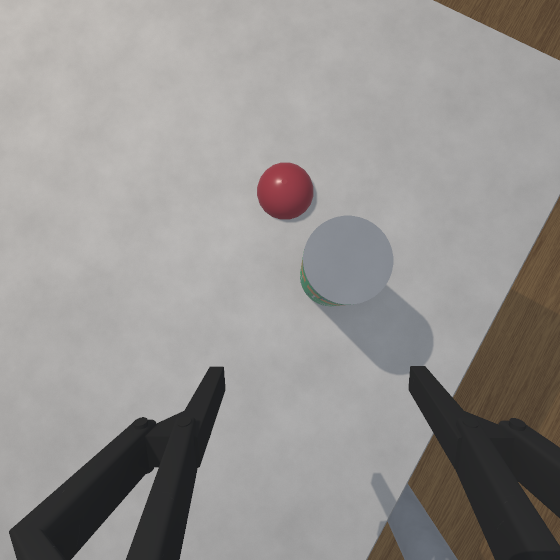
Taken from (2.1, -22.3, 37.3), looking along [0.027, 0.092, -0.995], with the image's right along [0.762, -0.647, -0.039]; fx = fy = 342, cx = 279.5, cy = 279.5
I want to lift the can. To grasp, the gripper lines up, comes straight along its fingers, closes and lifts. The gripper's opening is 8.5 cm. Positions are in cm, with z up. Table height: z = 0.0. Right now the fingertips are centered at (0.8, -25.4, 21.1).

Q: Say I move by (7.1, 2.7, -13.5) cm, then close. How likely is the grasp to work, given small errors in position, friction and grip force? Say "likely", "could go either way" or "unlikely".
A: likely
